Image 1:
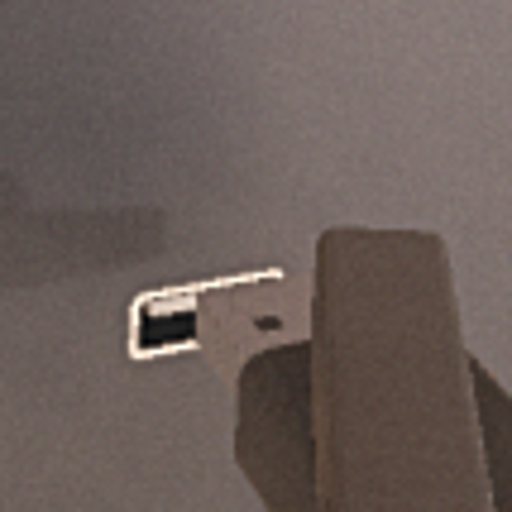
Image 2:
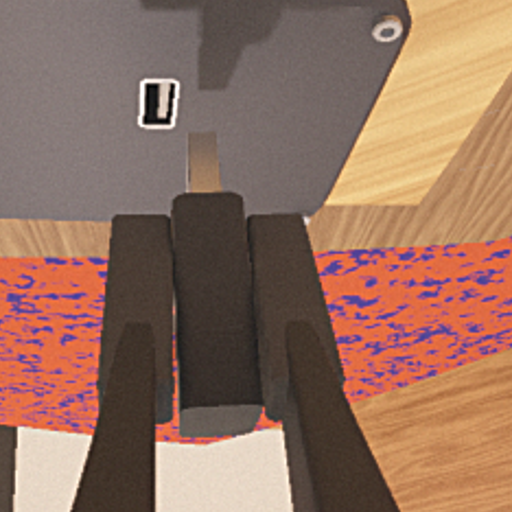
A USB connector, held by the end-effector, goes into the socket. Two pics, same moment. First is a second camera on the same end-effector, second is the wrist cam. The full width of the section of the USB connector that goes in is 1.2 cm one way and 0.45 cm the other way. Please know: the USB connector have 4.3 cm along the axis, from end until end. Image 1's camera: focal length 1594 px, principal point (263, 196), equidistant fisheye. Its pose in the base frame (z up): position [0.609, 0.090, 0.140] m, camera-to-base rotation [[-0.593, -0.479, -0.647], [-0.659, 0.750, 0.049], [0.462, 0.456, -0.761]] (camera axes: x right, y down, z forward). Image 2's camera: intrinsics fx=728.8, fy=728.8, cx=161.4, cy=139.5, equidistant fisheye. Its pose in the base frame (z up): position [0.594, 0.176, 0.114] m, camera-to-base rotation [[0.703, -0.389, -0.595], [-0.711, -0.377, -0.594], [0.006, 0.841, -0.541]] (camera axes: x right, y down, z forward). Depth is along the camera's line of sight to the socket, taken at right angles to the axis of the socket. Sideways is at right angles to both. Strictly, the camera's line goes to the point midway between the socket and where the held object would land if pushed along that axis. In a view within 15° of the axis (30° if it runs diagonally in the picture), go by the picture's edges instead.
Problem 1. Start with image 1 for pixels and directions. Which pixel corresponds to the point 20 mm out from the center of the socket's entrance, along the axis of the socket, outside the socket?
(328, 454)
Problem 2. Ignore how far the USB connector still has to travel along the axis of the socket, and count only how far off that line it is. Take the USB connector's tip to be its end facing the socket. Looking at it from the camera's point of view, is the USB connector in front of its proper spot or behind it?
front
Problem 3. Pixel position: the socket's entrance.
(207, 313)
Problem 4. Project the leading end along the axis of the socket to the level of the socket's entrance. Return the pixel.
(213, 243)
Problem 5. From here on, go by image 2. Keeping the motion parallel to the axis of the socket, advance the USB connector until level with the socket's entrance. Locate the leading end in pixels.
(198, 105)
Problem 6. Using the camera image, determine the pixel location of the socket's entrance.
(158, 104)
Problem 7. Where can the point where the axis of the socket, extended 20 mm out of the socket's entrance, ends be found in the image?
(159, 212)
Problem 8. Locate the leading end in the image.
(200, 154)
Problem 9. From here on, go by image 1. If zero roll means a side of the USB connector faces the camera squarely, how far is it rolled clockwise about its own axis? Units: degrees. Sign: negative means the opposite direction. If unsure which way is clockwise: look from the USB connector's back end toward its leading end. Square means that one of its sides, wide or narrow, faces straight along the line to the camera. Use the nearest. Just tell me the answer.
+34
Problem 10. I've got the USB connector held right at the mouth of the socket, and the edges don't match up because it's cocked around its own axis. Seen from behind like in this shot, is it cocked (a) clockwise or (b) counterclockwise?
b
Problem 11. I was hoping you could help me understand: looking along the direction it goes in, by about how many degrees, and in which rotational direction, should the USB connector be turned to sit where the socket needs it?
3° clockwise
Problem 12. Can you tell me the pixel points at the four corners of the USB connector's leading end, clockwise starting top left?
(195, 292), (343, 264), (339, 314), (194, 343)
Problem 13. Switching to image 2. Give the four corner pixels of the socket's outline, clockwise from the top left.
(144, 81), (176, 82), (171, 126), (142, 125)
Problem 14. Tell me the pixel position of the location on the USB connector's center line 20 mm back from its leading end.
(208, 266)
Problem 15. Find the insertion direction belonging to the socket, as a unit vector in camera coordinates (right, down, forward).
[-0.01, -0.84, 0.54]
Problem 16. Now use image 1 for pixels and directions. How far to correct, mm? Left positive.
4.1 mm
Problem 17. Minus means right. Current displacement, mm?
-4.1 mm
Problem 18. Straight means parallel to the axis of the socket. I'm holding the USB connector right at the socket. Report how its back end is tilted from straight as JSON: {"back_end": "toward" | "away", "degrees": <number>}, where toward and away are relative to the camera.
{"back_end": "toward", "degrees": 4}
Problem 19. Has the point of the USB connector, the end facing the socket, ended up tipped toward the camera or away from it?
Away from it
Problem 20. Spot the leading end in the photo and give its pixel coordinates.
(269, 303)
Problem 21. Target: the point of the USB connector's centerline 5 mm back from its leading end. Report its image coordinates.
(296, 338)
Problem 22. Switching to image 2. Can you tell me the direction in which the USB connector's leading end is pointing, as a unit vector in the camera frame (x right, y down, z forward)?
[-0.03, -0.80, 0.61]
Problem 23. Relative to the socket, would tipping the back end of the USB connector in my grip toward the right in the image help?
No
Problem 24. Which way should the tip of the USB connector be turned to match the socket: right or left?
Right
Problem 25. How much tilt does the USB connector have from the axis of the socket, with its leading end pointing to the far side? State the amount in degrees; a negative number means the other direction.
+4
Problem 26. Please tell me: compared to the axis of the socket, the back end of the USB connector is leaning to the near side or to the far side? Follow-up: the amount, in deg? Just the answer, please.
4° to the near side
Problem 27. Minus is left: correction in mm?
-6.6 mm
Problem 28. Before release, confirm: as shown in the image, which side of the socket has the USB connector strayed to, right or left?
Right
